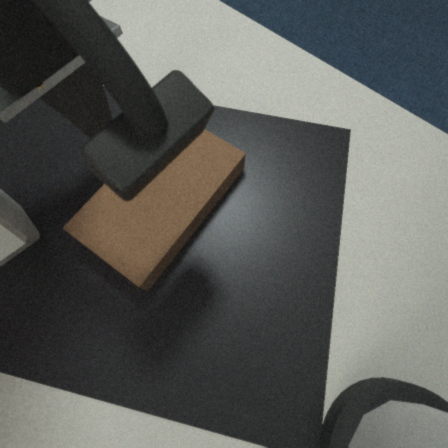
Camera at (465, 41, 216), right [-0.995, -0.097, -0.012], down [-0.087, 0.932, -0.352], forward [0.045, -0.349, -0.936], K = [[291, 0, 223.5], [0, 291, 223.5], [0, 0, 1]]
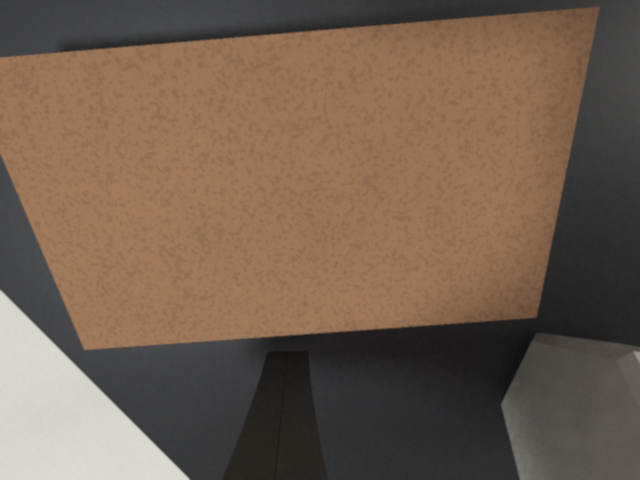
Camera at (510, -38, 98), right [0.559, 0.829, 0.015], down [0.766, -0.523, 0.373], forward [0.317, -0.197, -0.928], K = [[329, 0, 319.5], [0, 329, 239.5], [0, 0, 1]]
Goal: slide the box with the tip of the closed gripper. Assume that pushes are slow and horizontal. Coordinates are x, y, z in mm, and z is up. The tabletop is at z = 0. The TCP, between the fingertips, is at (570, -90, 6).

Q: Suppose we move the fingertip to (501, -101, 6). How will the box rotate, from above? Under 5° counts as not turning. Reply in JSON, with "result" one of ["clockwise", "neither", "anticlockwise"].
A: {"result": "clockwise"}
